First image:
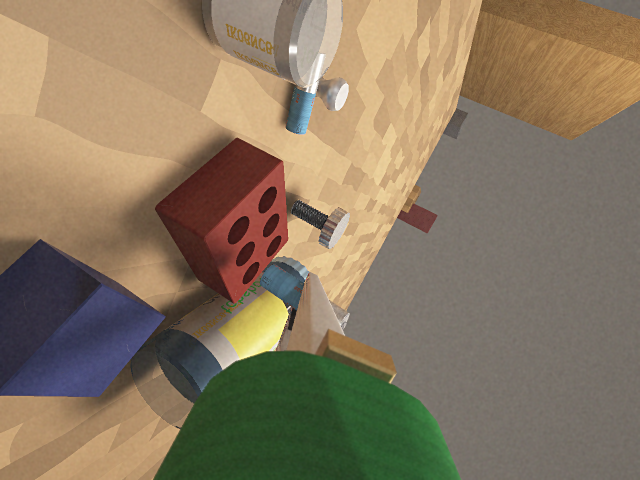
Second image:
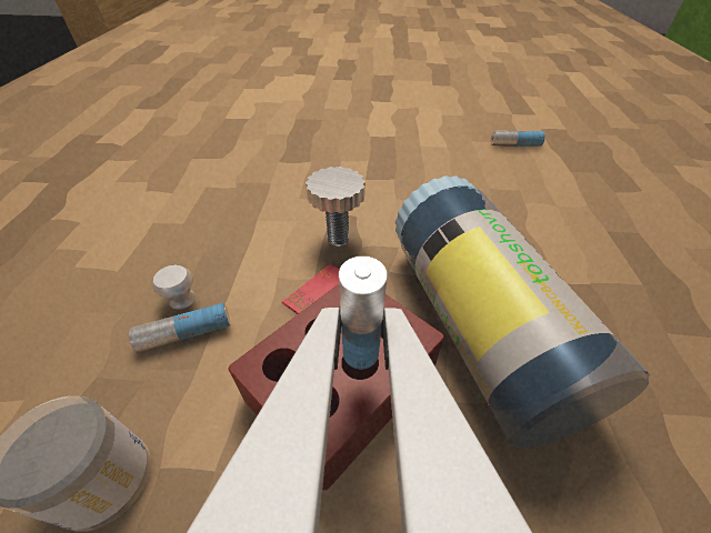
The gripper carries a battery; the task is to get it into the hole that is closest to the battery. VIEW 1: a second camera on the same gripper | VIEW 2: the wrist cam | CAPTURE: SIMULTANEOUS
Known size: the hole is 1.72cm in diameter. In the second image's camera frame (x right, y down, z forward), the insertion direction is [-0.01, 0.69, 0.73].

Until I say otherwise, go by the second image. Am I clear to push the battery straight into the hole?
No. Swing the battery's back end 4° to the far side, pivoting on its tip. Shift the battery 8.1 mm to the far side. Then guide it straight in.
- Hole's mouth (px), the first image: [245, 254]
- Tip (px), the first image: [268, 274]
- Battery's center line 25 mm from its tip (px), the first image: [303, 299]
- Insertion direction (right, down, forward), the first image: [-0.85, -0.48, 0.22]
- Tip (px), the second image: [360, 352]
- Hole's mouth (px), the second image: [360, 362]
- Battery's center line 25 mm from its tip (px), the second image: [361, 319]
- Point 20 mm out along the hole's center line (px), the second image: [360, 337]
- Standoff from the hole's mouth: 21.6 mm
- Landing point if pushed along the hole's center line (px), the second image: [360, 378]
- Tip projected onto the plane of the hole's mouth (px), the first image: [237, 256]
